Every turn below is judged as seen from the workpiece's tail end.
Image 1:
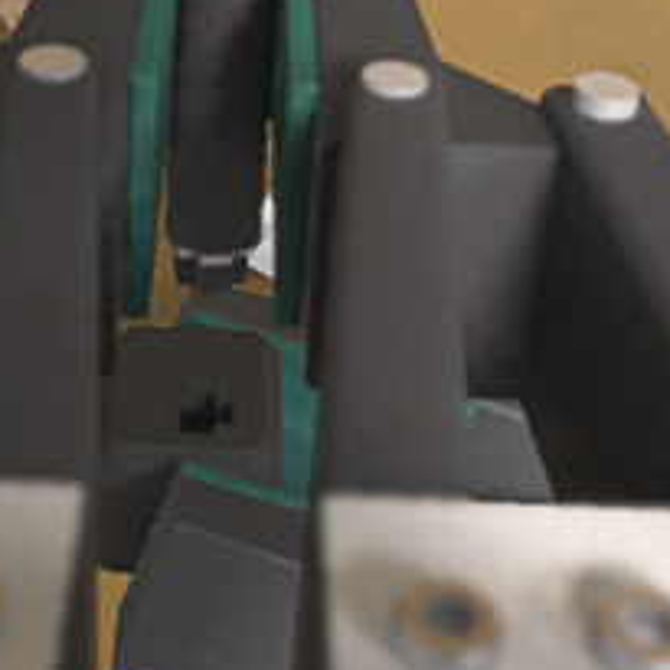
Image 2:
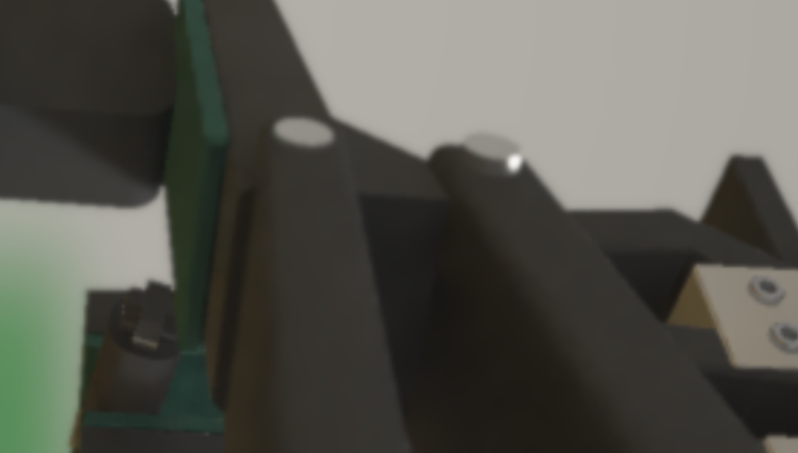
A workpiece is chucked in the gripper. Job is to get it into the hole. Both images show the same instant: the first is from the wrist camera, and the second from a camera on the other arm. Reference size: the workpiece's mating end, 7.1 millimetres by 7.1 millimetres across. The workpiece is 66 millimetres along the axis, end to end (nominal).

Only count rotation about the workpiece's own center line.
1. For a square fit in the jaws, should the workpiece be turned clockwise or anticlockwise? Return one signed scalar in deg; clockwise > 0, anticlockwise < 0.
10
